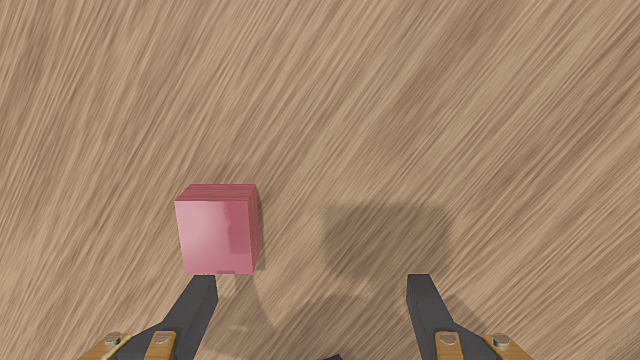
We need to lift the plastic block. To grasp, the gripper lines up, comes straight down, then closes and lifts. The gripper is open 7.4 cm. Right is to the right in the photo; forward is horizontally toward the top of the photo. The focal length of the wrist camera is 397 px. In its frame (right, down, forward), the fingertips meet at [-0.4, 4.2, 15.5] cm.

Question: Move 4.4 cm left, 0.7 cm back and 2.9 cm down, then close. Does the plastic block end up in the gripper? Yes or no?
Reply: Yes
